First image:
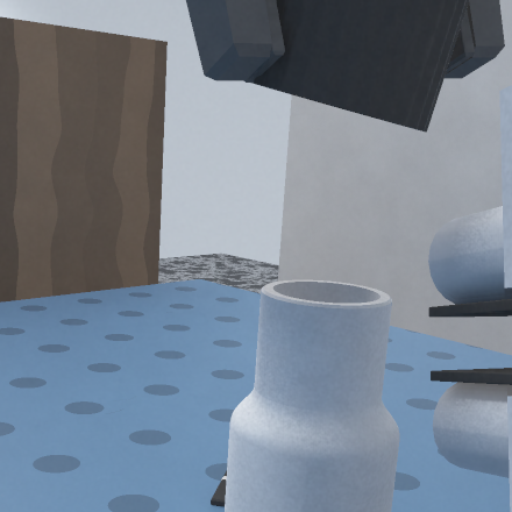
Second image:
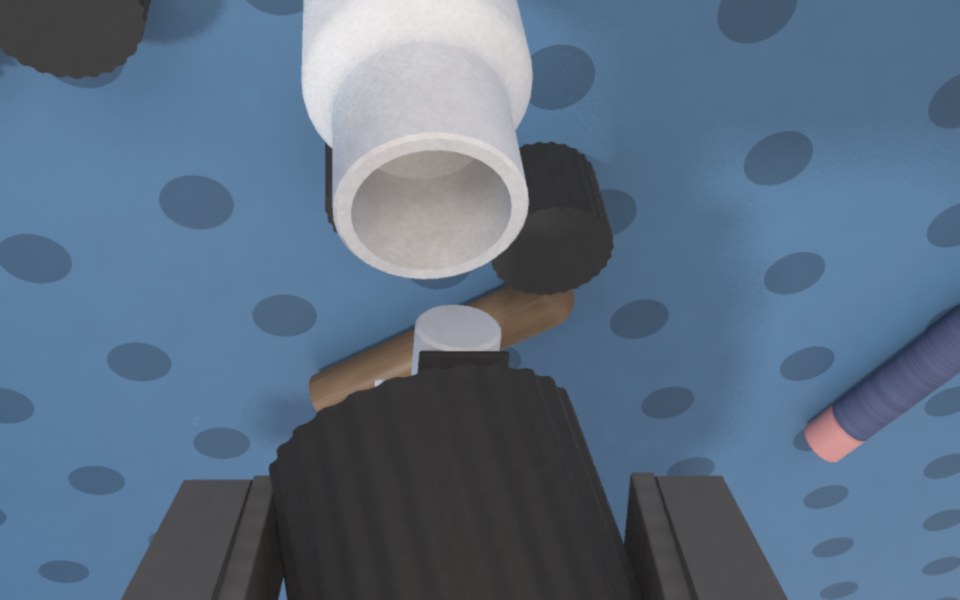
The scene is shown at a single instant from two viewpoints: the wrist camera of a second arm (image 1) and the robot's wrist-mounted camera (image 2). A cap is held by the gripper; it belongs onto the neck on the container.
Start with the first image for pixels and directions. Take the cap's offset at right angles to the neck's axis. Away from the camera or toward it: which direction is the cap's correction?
Away from the camera.
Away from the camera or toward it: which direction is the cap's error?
Toward the camera.
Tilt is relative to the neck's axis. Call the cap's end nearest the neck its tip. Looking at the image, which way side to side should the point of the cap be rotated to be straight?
Right
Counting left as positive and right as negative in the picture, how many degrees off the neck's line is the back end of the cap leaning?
-12°
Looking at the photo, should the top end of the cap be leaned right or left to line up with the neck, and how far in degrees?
Left, 12°
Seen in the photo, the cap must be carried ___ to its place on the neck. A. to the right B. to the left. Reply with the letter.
A
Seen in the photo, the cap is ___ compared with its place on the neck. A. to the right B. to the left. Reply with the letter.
B
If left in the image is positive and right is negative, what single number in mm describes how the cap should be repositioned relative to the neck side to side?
-1.2 mm
